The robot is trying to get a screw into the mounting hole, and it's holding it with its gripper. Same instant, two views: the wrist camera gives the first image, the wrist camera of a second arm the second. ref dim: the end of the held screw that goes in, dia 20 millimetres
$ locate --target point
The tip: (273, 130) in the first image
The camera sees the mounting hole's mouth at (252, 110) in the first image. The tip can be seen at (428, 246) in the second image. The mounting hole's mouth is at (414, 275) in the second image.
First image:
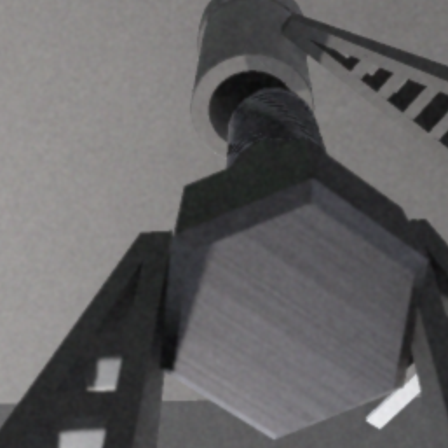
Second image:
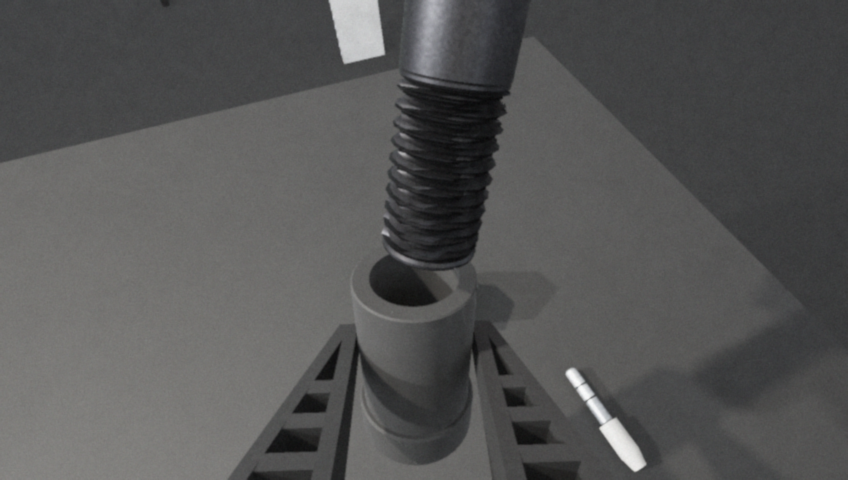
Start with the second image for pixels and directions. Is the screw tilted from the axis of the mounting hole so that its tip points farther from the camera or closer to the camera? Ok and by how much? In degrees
5.6° closer
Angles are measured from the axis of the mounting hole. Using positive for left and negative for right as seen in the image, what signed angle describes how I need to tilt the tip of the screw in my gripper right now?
-7.8°
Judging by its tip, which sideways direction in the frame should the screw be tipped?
Right
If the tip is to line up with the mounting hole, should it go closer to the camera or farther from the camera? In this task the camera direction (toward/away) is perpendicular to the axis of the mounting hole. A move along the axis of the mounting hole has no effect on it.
Farther
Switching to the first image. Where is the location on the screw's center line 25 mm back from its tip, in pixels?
(277, 172)
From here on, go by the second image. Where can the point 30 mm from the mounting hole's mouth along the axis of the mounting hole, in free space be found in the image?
(411, 151)
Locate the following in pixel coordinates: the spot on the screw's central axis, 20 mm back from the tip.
(443, 153)
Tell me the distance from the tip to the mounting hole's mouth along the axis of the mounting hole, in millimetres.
10
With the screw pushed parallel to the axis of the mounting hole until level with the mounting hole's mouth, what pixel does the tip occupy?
(428, 284)
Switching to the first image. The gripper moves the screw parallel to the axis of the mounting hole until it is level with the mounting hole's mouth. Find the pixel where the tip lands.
(272, 109)
